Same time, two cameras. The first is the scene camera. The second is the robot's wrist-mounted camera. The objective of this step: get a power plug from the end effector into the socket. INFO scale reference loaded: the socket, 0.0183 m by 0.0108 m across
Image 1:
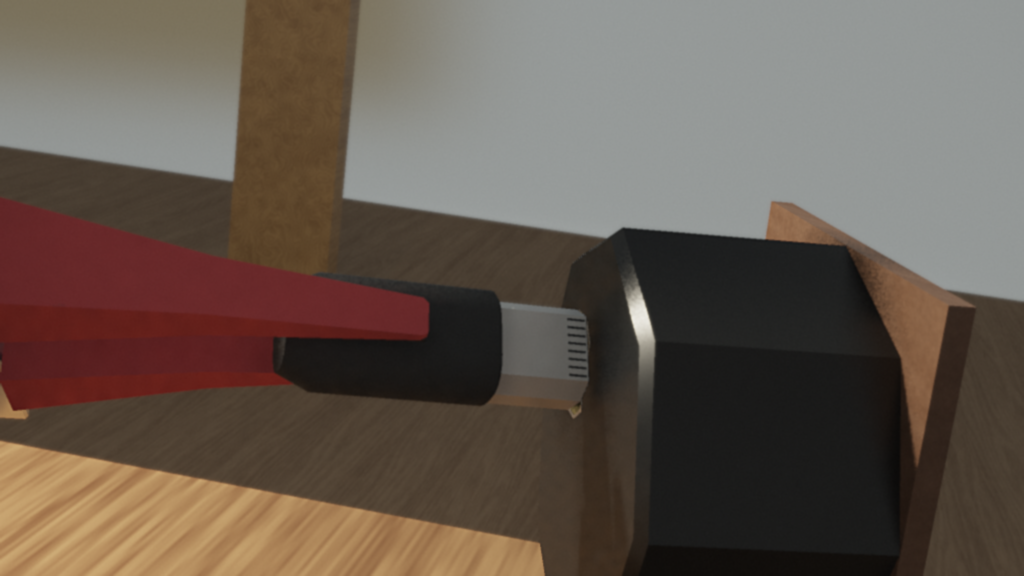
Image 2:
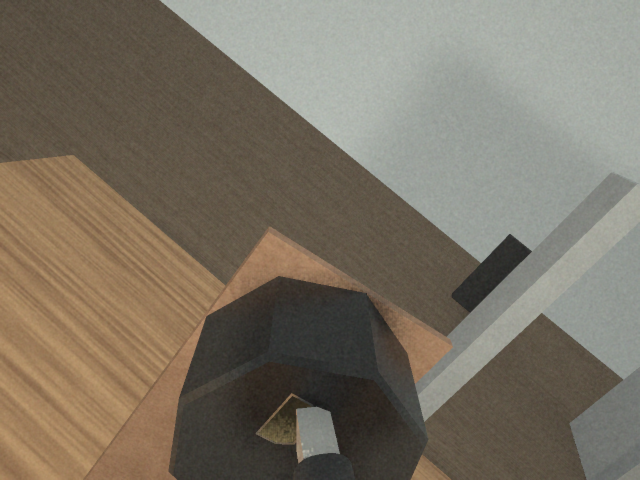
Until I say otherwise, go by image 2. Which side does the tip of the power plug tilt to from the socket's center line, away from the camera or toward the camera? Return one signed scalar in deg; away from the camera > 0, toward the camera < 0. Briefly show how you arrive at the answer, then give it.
Tip at [313, 428]
10 mm back along its center line: [318, 456]
If it were straight, that would be at [312, 455]
The difference has a component of 0.5 px away from the camera
At about 2.55 px/mm, that's 0.5 / 2.55 = 0.2 mm
Its rear end leans asin(0.2 / 10) = 1° that way, so its tip points toward the camera
Final answer: -1
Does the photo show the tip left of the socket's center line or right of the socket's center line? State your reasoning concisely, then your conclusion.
Tip at [313, 428], socket at [289, 422]
Gap along the axis ≈ 1.9 mm
Pushed straight in, it lands at [313, 423]
Its miss has a component of 23.2 px right
Scale that way ≈ 3.34 px/mm
Offset = 23.2 / 3.34 = 6.9 mm
Final answer: Right
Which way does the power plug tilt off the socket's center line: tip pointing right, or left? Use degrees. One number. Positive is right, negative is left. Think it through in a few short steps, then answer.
Tip at [313, 428]
10 mm back along its center line: [318, 456]
If it were straight, that would be at [312, 455]
The difference has a component of 5.4 px right
At about 3.58 px/mm, that's 5.4 / 3.58 = 1.5 mm
Its rear end leans asin(1.5 / 10) = 9° that way, so its tip points left
Final answer: -9
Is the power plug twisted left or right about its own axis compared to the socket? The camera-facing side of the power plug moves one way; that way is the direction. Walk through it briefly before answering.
Across its tip, its midline runs from [296, 430] to [329, 426]
Matched to the socket, that would run from [299, 422] to [326, 433]
So it's rolled about 35° left
Final answer: Left
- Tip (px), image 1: [578, 356]
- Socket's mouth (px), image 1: [579, 367]
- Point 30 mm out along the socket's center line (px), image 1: [421, 357]
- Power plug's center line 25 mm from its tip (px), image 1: [448, 344]
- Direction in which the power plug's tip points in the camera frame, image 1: [0.94, 0.10, 0.32]
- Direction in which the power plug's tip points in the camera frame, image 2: [-0.15, -0.46, 0.87]
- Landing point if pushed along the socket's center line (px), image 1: [587, 357]
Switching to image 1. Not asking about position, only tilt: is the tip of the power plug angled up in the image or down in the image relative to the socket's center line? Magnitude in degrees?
Down, 1°
